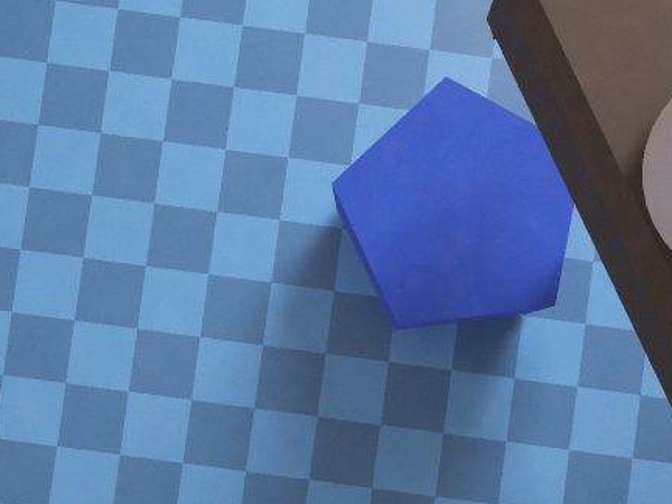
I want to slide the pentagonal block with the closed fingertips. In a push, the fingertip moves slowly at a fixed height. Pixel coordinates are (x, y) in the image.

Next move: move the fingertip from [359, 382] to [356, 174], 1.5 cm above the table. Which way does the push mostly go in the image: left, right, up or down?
up

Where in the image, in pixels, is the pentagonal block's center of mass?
[455, 220]

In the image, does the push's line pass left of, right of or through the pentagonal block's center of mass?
Left of it

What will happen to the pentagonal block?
It slides, and turns clockwise by about 20° (seen from above).
